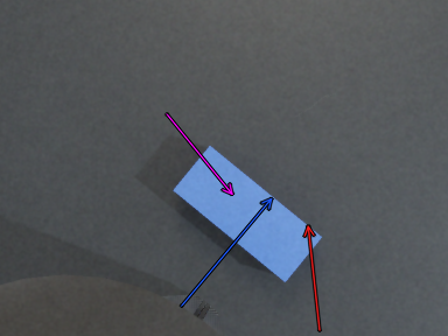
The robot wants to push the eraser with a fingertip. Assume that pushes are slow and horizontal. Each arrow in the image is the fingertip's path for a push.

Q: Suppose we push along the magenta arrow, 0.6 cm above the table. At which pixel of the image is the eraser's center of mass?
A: (248, 213)

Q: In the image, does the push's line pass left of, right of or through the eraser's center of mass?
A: Through it

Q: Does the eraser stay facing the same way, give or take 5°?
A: Yes
